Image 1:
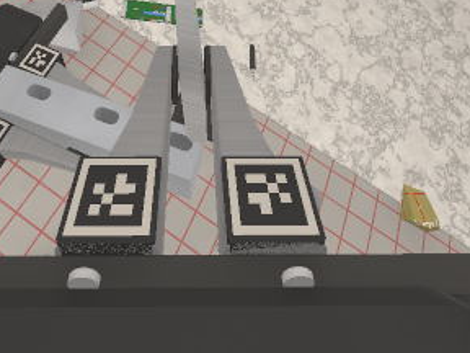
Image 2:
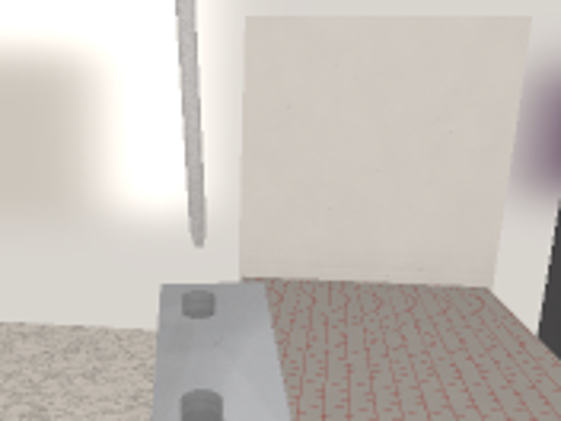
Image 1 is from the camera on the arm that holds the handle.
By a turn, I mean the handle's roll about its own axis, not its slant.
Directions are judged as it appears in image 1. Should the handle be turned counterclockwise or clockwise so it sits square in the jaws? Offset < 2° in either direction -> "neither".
counterclockwise

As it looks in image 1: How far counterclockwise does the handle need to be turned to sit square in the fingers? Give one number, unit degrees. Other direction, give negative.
18

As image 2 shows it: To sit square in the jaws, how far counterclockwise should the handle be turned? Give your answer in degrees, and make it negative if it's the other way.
18

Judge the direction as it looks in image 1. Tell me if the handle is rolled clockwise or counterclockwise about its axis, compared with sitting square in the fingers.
clockwise
